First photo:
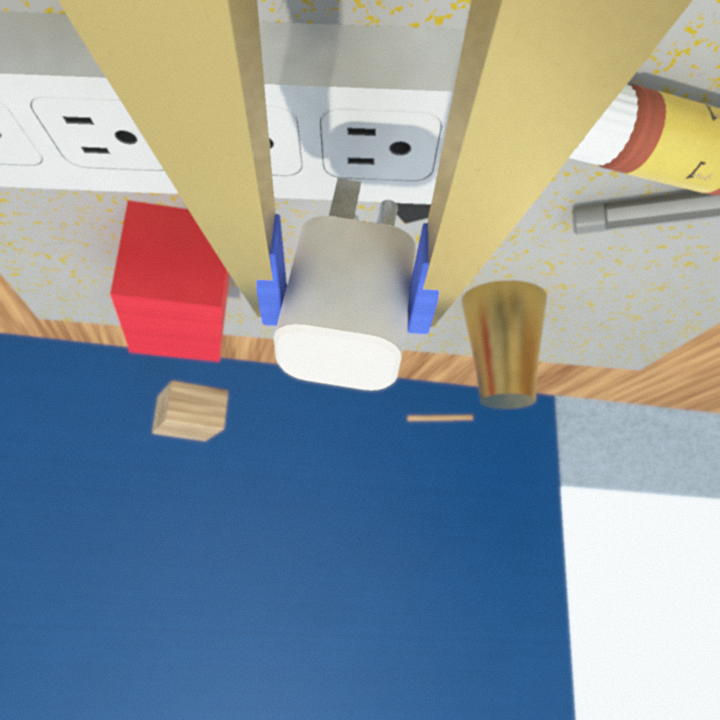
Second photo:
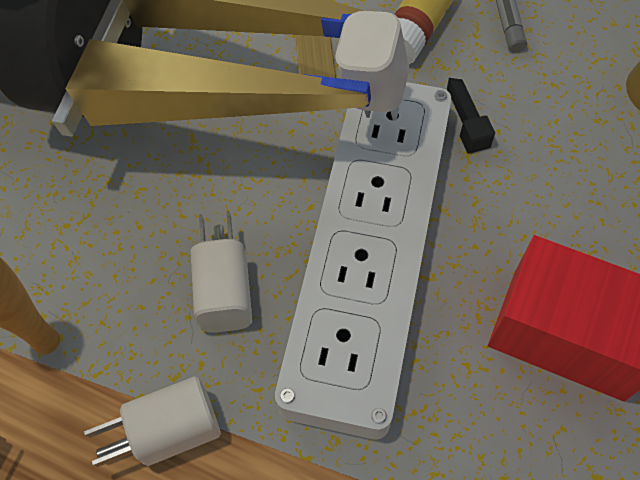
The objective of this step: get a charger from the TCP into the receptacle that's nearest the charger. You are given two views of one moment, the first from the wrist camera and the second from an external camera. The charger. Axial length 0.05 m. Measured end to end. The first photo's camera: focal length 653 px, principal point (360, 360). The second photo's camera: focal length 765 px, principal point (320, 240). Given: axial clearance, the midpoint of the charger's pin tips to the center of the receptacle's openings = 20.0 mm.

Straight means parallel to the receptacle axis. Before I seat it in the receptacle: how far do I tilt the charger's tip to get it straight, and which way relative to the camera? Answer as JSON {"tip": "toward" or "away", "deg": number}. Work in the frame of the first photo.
{"tip": "toward", "deg": 10.2}
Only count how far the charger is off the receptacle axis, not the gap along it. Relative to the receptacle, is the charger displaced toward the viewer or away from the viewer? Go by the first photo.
Toward the viewer
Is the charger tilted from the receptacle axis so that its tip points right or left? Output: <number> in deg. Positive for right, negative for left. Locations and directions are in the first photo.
+6.3
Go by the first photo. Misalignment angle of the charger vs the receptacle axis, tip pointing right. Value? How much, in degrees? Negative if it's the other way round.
+6.3
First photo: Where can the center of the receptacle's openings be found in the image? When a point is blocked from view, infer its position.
(379, 147)
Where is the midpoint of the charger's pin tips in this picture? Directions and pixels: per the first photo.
(367, 201)
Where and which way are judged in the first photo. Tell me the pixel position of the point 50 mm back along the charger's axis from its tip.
(336, 360)
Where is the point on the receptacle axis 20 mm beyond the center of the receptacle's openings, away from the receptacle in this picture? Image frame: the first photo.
(377, 208)
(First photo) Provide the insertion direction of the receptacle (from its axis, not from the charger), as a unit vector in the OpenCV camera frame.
[0.04, -0.94, 0.34]
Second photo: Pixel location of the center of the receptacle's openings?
(390, 124)
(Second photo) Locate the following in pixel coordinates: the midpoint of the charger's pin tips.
(385, 104)
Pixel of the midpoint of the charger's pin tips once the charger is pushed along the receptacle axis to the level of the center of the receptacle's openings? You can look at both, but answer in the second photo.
(382, 128)
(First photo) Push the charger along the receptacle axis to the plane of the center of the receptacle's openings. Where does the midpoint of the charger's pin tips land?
(369, 139)
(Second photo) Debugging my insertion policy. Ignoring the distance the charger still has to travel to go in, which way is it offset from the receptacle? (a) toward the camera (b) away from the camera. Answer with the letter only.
a
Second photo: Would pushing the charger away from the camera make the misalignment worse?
No
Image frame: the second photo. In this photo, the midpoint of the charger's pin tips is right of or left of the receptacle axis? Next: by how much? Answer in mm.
left, 3.5 mm
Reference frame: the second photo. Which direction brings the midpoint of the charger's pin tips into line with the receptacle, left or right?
right
